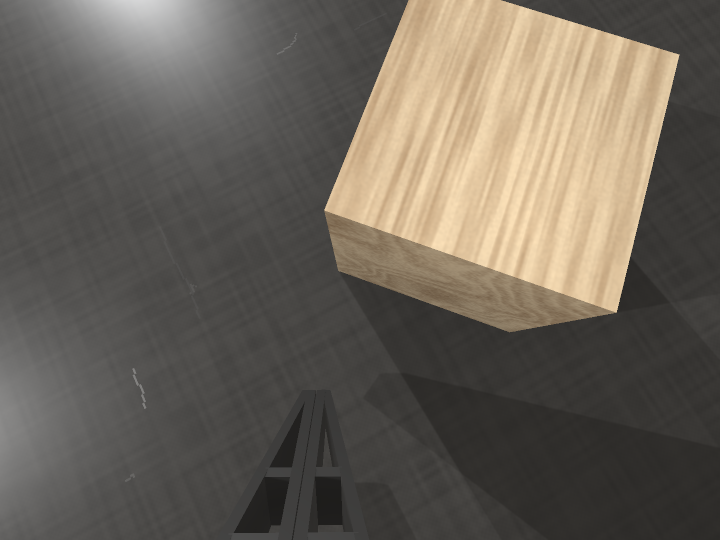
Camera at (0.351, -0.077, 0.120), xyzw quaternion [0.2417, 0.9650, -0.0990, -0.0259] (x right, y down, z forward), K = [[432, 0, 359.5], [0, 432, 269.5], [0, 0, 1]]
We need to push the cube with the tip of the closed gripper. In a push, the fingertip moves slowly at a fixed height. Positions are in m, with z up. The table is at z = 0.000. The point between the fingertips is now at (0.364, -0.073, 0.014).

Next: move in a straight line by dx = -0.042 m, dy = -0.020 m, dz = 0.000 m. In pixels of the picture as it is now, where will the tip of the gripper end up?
(427, 246)

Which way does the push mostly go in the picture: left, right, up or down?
up

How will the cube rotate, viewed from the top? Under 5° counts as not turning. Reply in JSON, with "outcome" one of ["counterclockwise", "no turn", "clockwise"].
{"outcome": "no turn"}

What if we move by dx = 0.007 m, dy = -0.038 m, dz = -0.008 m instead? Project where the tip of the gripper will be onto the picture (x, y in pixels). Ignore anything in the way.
(233, 280)

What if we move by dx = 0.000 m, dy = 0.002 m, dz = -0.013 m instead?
(324, 403)
